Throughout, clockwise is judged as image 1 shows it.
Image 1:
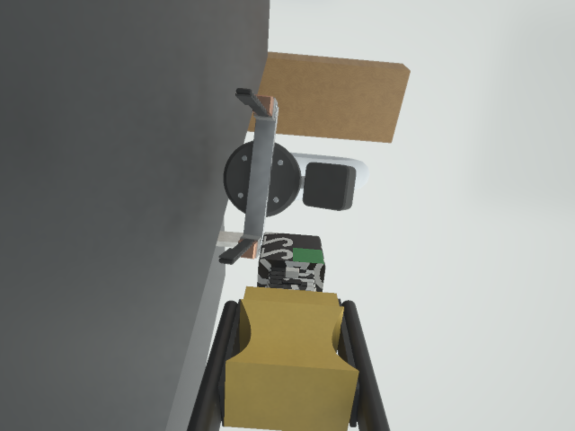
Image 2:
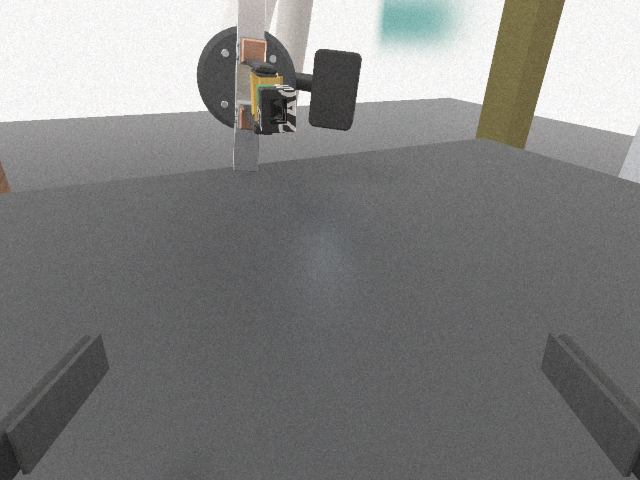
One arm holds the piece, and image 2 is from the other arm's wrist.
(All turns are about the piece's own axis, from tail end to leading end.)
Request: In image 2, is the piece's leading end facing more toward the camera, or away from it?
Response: toward
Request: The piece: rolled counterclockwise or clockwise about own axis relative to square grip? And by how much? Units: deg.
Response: clockwise, 5.4 deg
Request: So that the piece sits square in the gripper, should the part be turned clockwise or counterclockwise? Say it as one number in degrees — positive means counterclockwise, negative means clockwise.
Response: 5.4
